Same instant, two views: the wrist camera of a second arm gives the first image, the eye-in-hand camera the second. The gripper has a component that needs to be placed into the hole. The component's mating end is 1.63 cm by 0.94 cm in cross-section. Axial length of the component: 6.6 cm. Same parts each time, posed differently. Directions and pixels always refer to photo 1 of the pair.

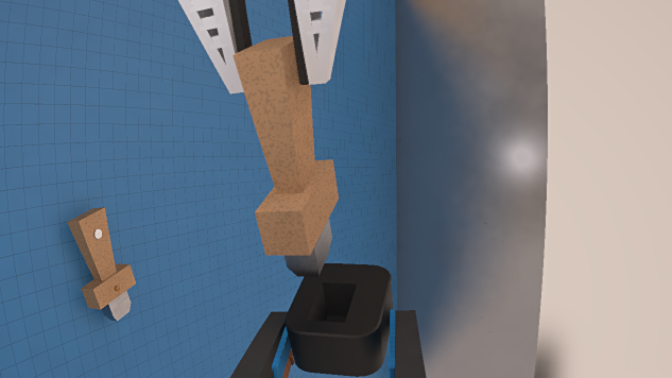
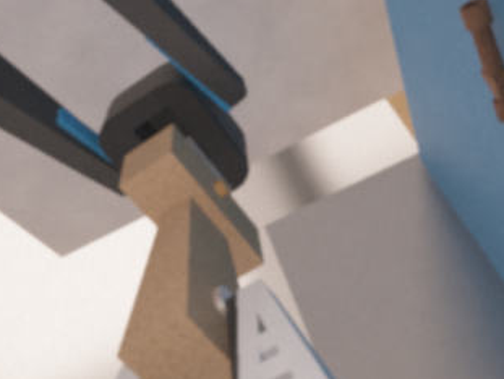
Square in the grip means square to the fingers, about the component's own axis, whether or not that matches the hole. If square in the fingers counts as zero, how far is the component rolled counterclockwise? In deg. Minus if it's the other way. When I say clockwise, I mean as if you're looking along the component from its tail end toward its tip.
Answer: 0.0
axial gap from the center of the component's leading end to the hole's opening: 11.7 mm

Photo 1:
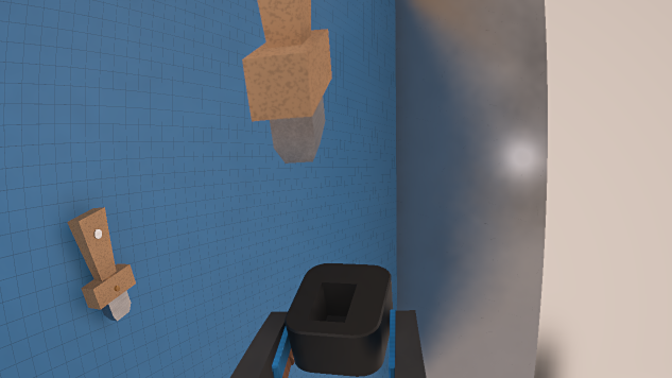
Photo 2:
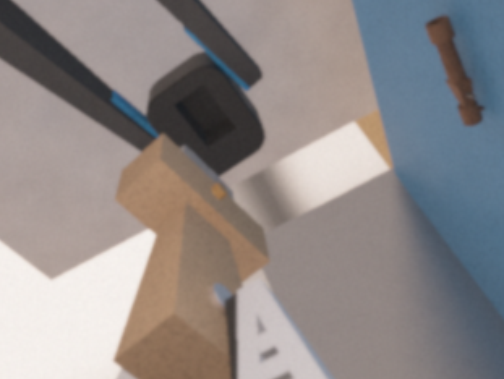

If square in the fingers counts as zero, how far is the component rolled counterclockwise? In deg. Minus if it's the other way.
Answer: 7.4
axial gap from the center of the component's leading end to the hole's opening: 51.7 mm

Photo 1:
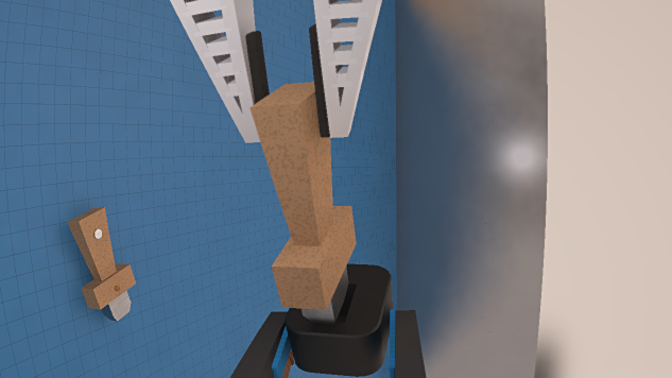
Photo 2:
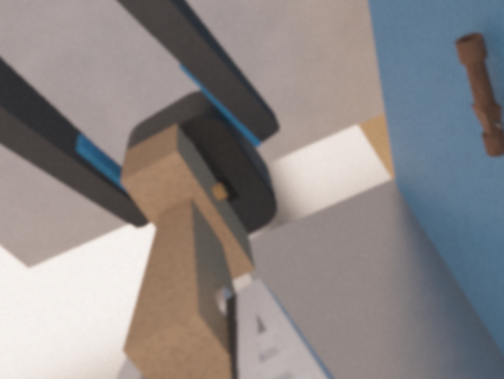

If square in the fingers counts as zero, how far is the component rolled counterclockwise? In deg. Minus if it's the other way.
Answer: -6.2
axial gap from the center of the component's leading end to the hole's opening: 0.3 mm

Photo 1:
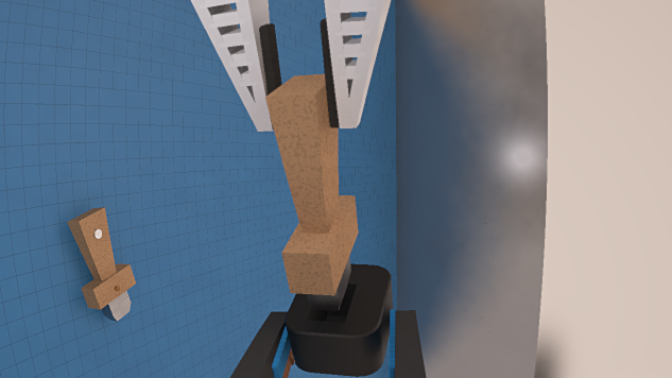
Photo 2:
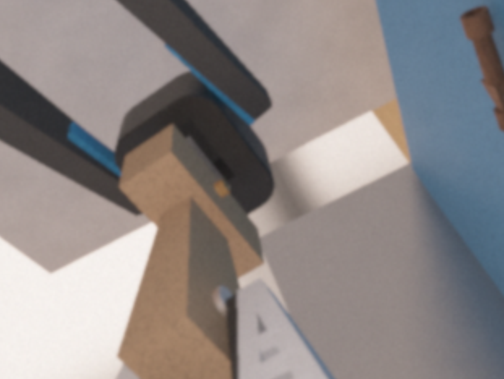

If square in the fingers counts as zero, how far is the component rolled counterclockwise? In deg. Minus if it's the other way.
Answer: 0.0
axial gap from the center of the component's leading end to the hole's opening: 1.1 mm

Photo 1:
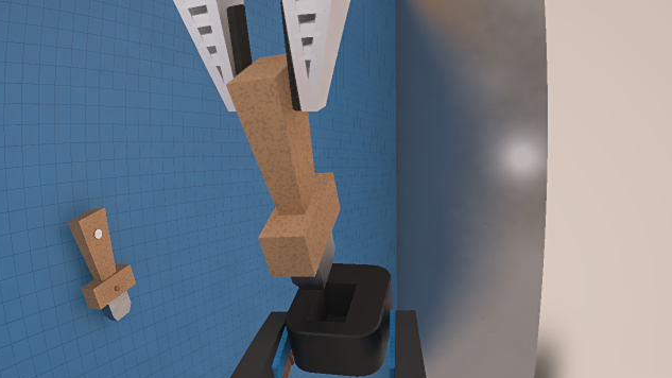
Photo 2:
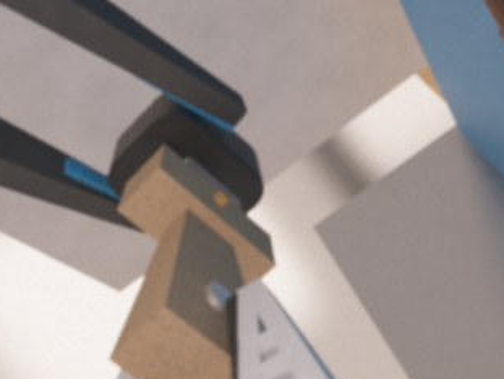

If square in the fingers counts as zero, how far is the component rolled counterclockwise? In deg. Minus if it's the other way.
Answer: 11.7
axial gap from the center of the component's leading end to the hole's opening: 7.3 mm
